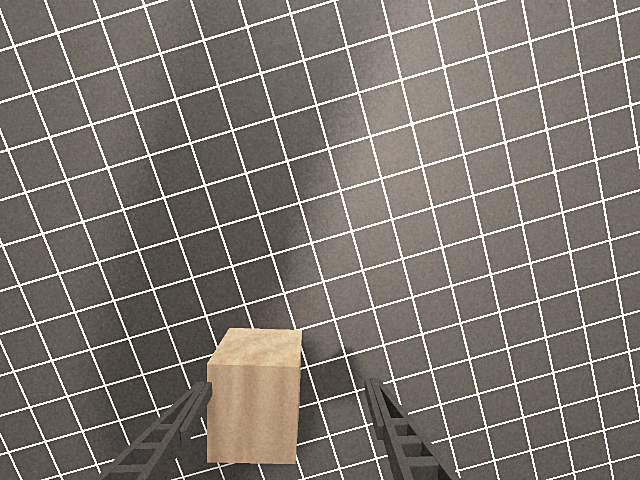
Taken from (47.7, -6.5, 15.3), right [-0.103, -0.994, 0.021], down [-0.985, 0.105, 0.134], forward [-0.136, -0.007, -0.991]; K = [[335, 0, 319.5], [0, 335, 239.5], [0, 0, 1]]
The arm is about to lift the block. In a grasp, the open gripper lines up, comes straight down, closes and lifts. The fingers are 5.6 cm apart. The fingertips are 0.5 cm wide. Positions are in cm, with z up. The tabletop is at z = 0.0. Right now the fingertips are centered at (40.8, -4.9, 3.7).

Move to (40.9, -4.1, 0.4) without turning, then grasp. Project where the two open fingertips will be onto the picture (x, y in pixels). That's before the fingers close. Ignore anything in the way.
(217, 347) and (337, 345)

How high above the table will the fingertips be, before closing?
0.4 cm

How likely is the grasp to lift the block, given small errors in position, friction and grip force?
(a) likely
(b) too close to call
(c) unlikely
a
